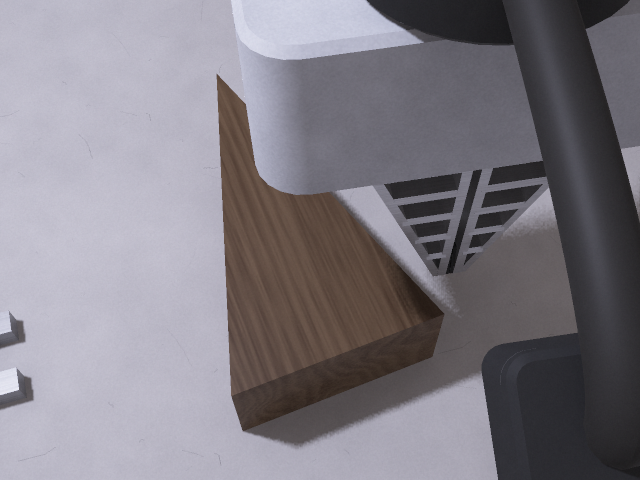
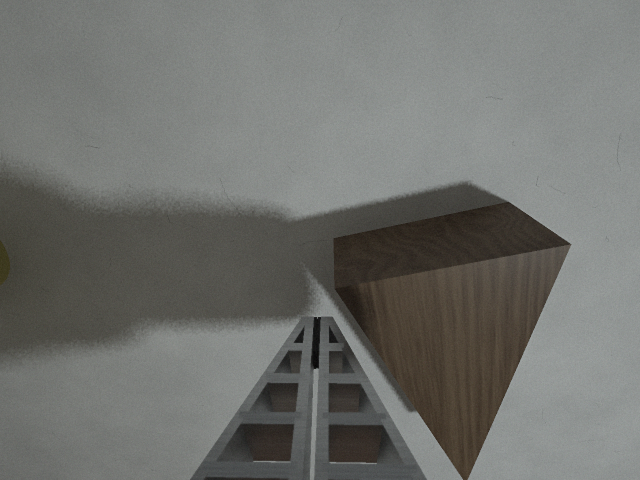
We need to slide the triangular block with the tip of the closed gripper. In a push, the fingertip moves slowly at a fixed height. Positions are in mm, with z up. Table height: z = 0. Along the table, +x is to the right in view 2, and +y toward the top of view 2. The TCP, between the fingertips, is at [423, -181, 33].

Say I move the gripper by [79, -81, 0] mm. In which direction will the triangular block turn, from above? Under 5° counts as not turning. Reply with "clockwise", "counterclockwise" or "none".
counterclockwise

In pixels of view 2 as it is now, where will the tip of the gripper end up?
[474, 452]

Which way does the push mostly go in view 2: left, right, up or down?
right

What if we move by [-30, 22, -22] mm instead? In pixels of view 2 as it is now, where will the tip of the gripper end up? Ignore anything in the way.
[250, 250]

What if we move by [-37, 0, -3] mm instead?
[229, 319]

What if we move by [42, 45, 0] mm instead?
[441, 225]
